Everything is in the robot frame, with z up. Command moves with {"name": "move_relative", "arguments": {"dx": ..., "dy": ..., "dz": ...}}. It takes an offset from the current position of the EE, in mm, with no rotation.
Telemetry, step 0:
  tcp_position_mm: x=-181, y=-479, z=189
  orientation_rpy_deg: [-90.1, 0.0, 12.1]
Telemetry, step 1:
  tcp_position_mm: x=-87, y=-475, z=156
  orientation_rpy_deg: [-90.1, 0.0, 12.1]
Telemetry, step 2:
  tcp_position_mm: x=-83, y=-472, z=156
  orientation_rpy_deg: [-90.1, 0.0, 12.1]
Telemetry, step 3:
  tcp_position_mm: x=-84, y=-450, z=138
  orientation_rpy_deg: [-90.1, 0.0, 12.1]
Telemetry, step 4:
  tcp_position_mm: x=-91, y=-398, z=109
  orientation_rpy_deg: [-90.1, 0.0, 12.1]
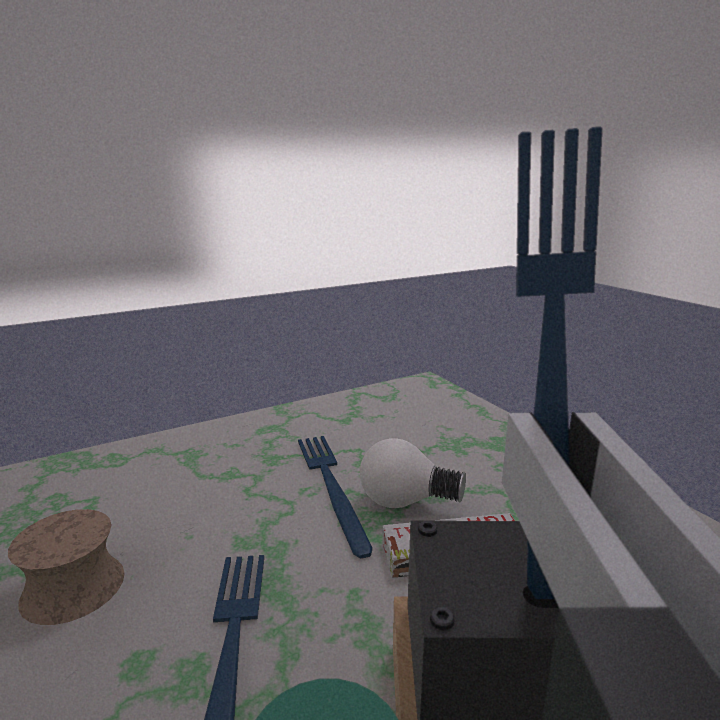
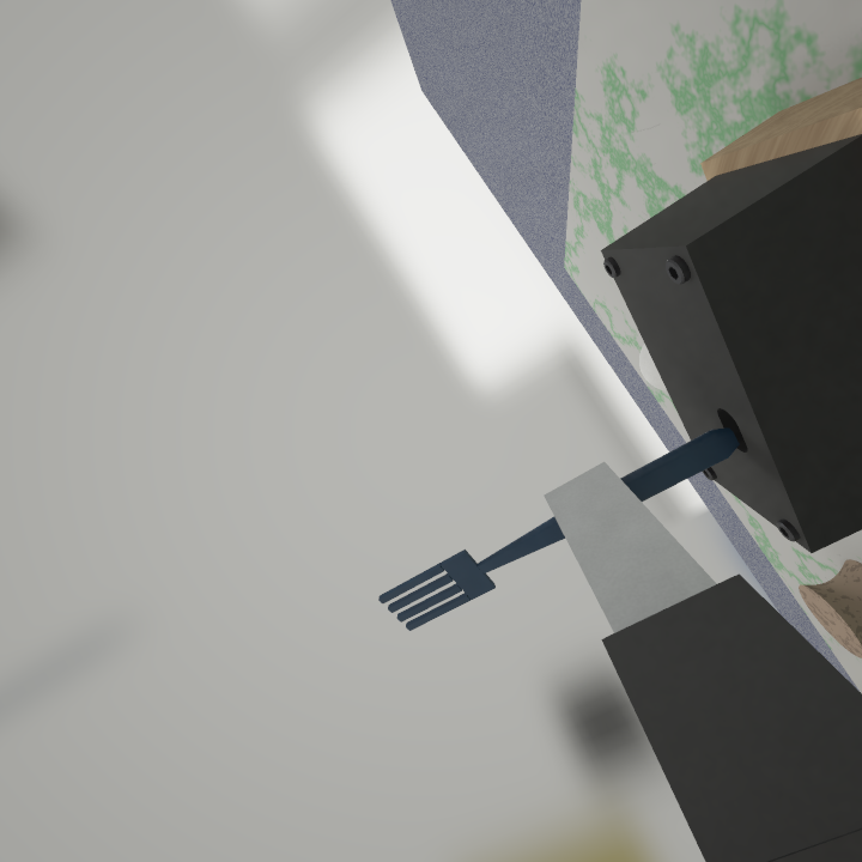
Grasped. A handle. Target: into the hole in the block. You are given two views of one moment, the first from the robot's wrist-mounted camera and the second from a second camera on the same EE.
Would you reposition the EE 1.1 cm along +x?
{"name": "move_relative", "arguments": {"dx": 11, "dy": 0, "dz": 0}}
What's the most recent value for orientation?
[-90.1, 0.0, 12.1]
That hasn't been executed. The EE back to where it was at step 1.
{"name": "move_relative", "arguments": {"dx": 4, "dy": -77, "dz": 47}}
